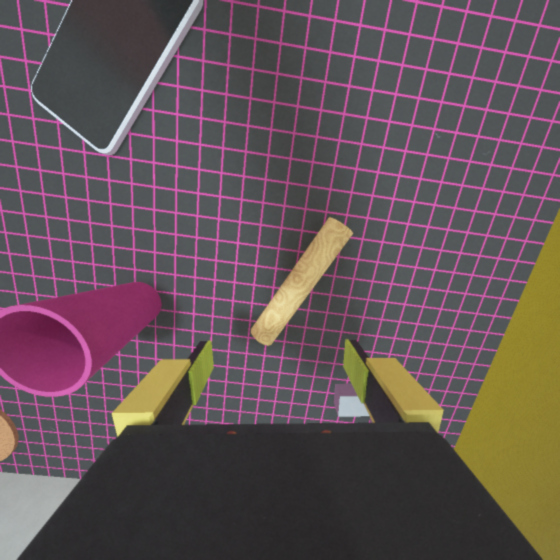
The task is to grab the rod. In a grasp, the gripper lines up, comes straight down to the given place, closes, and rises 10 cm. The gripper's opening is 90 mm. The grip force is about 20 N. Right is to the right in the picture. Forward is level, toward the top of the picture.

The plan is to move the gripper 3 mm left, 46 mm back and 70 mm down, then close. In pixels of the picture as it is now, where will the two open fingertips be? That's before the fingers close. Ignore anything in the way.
[234, 352] and [317, 352]

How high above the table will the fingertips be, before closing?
8 mm

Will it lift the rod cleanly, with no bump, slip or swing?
No

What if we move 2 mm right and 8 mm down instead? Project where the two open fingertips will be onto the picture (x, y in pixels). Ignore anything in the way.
[219, 347] and [343, 346]

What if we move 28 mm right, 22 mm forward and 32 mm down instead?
[257, 306] and [367, 305]

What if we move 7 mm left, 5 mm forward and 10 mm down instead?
[206, 338] and [330, 338]

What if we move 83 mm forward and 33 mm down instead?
[218, 229] and [338, 229]

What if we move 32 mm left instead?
[165, 354] and [297, 353]

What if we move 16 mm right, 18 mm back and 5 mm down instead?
[238, 371] and [361, 370]

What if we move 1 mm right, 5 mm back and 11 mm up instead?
[209, 372] and [351, 371]

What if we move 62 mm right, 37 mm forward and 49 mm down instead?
[297, 283] and [399, 283]
